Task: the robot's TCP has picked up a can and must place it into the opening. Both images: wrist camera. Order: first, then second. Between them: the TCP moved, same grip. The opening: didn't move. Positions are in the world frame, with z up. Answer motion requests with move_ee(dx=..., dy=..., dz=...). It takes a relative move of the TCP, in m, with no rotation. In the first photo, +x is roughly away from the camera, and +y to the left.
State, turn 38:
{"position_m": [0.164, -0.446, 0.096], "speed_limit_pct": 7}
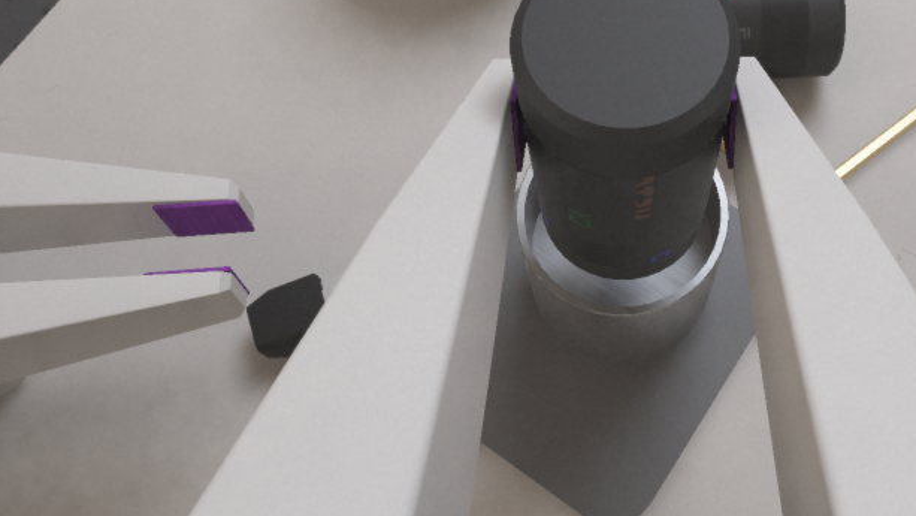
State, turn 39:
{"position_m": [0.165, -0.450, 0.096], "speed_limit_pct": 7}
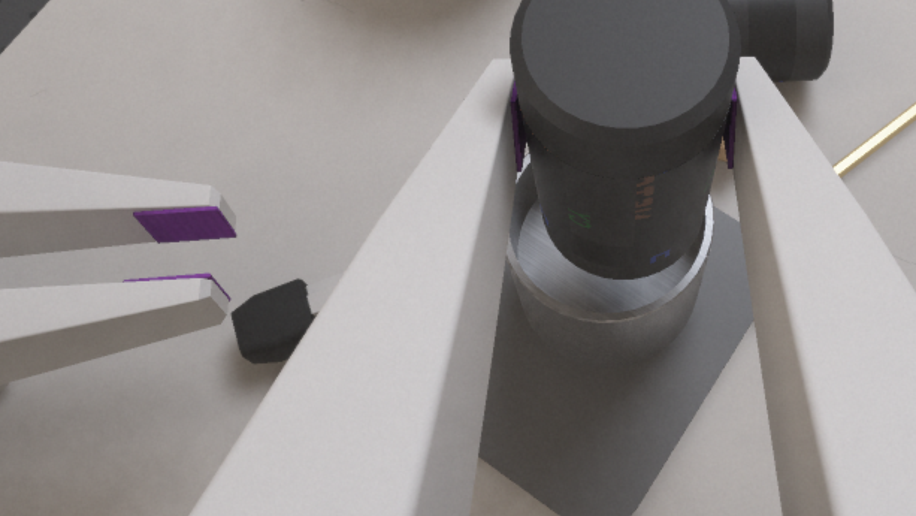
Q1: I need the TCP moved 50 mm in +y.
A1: move_ee(dx=0.000, dy=0.050, dz=0.000)
